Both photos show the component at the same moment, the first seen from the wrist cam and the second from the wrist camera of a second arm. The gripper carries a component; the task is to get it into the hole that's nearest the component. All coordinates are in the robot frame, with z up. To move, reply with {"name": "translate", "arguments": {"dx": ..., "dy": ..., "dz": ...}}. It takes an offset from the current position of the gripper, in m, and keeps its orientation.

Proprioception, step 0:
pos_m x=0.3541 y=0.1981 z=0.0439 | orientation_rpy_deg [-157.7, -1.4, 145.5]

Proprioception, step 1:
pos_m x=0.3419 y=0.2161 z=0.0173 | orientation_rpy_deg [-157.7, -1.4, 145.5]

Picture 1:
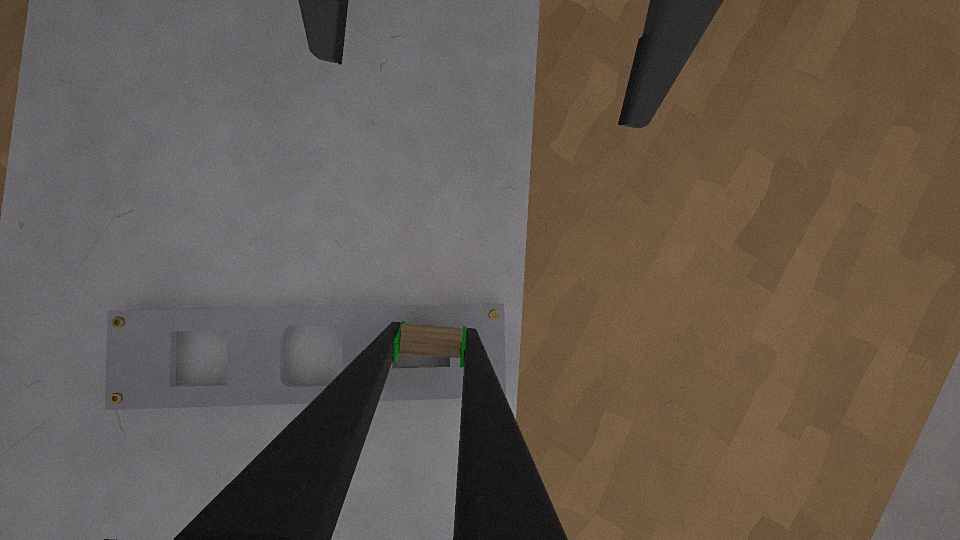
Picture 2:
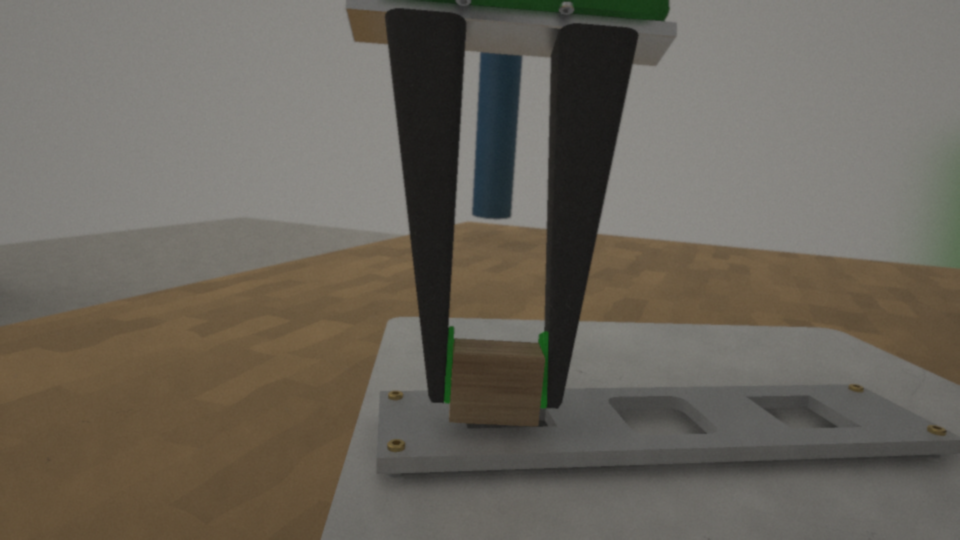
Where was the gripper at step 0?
x=0.3541 y=0.1981 z=0.0439

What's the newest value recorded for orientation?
[-157.7, -1.4, 145.5]

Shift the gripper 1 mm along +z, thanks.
{"name": "translate", "arguments": {"dx": 0.0000, "dy": 0.0000, "dz": 0.0010}}

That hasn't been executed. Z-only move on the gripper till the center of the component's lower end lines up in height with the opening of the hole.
{"name": "translate", "arguments": {"dx": 0.0000, "dy": 0.0000, "dz": -0.0042}}
